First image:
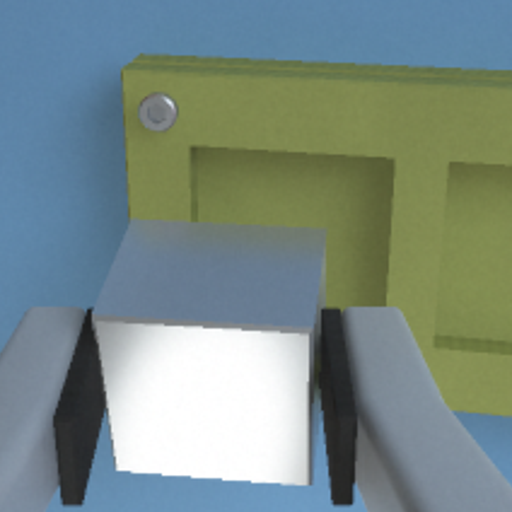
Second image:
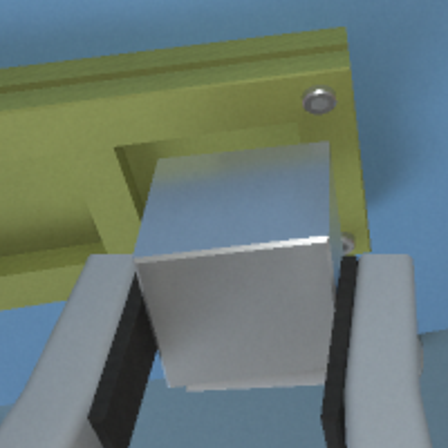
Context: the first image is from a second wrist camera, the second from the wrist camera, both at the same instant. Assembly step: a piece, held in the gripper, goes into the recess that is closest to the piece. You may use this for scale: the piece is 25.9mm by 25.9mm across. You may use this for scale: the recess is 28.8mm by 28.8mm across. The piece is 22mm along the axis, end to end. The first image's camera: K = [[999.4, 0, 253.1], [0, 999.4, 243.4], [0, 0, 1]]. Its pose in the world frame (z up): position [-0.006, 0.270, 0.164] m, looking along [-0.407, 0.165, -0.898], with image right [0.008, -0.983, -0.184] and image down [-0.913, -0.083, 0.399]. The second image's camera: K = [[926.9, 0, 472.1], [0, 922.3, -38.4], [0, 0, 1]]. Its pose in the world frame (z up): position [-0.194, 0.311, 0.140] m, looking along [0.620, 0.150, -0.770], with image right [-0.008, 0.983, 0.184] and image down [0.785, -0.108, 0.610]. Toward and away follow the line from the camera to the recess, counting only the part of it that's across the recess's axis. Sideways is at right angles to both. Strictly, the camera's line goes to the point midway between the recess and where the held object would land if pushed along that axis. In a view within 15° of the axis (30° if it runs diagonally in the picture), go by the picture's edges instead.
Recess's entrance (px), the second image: [221, 190]
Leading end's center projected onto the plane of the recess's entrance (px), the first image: [244, 272]
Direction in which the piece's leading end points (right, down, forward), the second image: [-0.13, -0.46, 0.88]
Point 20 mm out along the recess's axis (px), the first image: [264, 310]
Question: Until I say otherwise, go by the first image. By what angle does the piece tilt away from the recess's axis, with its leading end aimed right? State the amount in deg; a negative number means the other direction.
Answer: -6.4
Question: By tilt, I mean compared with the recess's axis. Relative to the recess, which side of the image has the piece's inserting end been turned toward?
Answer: Left
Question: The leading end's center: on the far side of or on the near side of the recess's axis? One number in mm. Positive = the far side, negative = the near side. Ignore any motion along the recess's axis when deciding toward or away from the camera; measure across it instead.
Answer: 6.5
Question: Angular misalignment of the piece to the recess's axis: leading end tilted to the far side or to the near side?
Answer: Near side
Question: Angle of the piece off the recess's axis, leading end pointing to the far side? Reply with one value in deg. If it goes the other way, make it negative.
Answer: -8.9
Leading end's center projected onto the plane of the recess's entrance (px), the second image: [256, 167]
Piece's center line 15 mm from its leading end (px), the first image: [215, 371]
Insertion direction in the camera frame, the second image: [-0.18, -0.61, 0.77]
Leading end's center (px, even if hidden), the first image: [232, 299]
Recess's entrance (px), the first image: [288, 246]
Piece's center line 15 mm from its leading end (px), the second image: [248, 282]
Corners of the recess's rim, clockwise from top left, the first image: [189, 145], [395, 158], [383, 343], [193, 326]
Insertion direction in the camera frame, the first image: [0.18, -0.40, 0.90]
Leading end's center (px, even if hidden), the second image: [256, 210]
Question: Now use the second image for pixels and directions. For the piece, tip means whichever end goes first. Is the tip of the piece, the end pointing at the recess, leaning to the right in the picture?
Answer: Yes
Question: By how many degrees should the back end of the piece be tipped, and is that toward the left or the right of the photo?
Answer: 4.6°, toward the right.
